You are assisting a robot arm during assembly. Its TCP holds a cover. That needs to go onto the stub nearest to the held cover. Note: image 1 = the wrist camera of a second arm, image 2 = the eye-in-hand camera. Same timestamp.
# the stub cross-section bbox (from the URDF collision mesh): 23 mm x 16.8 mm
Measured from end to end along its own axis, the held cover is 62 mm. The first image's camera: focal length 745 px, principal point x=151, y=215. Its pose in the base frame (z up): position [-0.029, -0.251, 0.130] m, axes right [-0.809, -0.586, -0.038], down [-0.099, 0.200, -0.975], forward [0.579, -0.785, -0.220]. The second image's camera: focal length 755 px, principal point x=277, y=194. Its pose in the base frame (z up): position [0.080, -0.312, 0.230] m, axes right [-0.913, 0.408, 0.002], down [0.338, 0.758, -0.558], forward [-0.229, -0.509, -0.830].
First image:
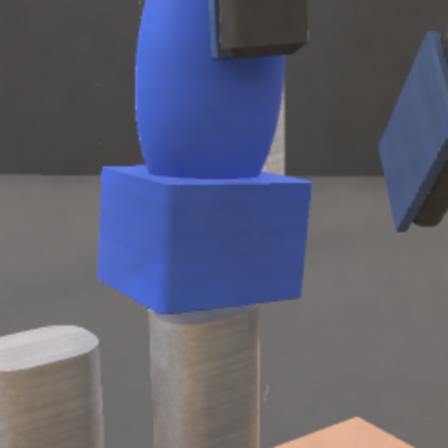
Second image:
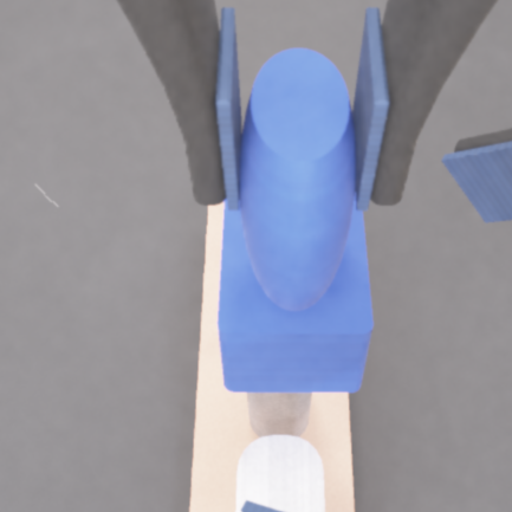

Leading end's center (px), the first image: x=197, y=287
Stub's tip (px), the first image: x=203, y=306
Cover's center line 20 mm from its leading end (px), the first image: x=204, y=190
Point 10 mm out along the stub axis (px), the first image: x=202, y=260
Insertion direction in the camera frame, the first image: [0.04, 0.97, 0.22]
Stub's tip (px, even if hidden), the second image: x=280, y=316
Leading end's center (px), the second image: x=291, y=319
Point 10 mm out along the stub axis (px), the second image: x=280, y=296
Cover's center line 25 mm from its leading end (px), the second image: x=294, y=249
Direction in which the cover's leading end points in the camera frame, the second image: [-0.01, 0.64, 0.77]
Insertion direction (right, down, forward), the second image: [0.00, 0.56, 0.83]
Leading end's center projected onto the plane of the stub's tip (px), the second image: x=290, y=329
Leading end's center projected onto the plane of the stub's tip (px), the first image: x=198, y=312
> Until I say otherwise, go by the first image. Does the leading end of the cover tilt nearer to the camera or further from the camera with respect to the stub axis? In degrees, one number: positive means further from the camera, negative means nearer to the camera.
-3
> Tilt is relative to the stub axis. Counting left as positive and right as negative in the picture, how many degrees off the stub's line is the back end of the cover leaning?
-5°
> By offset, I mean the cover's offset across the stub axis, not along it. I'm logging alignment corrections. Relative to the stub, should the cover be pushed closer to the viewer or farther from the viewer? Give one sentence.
It should be pushed farther from the viewer.
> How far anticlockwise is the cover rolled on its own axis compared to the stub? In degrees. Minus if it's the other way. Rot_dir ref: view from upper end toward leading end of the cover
0
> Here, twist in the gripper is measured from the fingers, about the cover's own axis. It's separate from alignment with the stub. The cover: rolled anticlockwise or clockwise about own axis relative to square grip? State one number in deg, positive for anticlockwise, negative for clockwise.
0
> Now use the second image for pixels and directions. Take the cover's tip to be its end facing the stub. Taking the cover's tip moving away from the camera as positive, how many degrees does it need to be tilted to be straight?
6°
